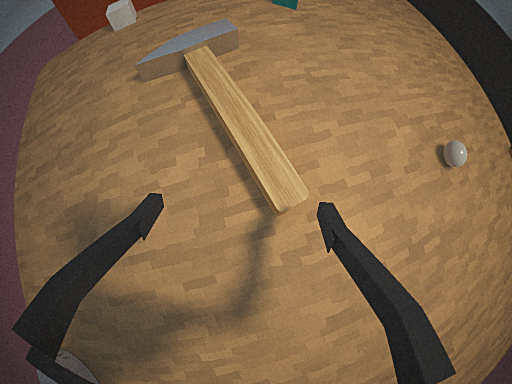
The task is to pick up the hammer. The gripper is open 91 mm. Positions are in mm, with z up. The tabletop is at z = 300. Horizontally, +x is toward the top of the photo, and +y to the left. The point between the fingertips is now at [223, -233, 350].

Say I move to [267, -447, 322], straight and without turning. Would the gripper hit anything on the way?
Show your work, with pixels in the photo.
Path of the gripper's tip: [238, 204] to [453, 165]
Height above the table: 50 mm to 22 mm
Nothing is in the way.
Answer: No

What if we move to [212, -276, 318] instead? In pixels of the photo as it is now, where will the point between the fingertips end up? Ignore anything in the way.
[302, 228]

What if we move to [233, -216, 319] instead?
[218, 199]

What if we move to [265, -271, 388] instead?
[315, 103]
